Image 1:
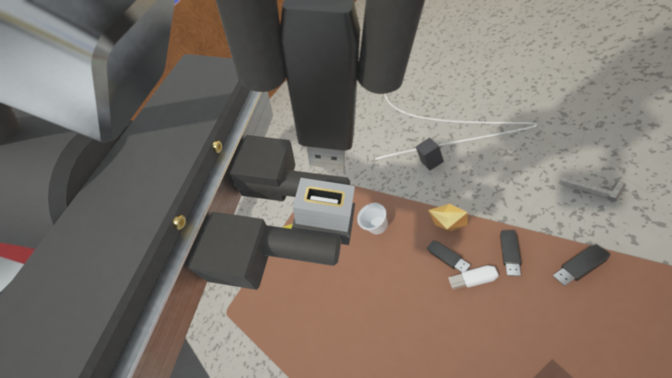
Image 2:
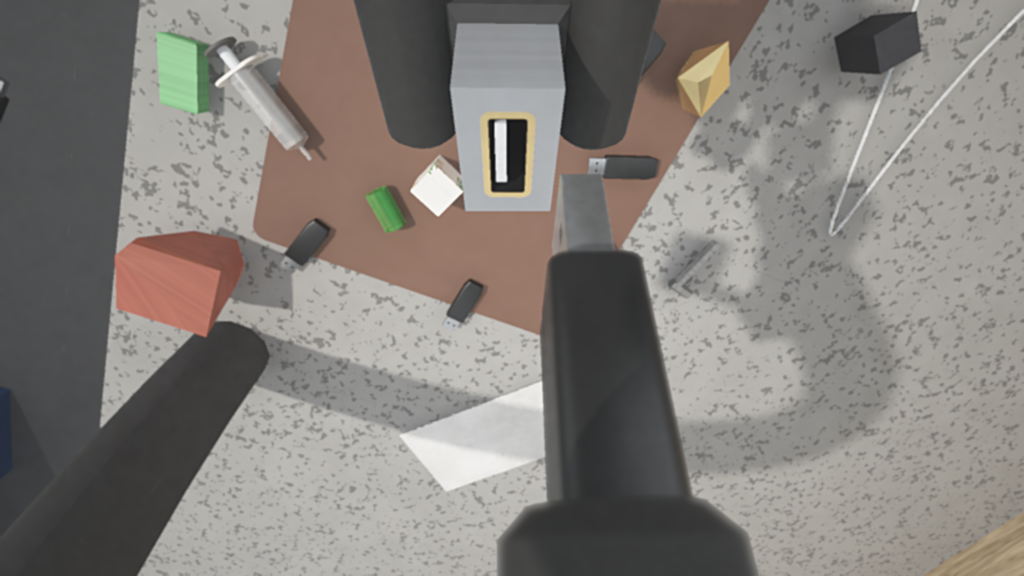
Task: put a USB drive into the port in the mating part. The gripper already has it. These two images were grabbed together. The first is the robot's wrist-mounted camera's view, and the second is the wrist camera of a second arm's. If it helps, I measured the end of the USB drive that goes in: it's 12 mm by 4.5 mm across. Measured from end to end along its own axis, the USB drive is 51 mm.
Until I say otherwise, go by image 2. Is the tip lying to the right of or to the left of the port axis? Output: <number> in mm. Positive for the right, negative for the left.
8

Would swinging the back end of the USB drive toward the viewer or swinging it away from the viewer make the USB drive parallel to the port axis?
away

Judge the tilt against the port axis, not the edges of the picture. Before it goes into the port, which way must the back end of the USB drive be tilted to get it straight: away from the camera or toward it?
The back end must be tilted 3° away from the camera.

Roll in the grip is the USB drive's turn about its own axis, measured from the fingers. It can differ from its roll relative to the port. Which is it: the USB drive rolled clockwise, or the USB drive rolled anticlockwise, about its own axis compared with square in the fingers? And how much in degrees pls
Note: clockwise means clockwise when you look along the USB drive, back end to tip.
10° clockwise

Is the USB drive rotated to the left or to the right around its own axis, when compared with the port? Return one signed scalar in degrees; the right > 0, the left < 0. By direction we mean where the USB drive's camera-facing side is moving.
0

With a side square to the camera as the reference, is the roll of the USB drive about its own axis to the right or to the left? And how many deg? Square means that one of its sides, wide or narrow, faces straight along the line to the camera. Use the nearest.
11° right
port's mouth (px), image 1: (324, 196)
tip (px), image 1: (327, 162)
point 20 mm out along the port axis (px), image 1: (324, 161)
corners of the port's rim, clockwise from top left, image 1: (308, 188), (342, 193), (340, 204), (306, 199)
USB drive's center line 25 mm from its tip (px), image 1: (324, 105)
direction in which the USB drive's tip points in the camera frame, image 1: [0.00, 0.54, 0.84]
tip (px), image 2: (574, 212)
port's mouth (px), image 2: (507, 158)
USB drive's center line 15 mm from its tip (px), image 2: (587, 323)
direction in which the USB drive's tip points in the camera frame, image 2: [-0.01, -0.83, 0.56]
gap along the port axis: 9 mm
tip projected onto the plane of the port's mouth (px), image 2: (568, 157)
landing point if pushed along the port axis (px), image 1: (327, 178)
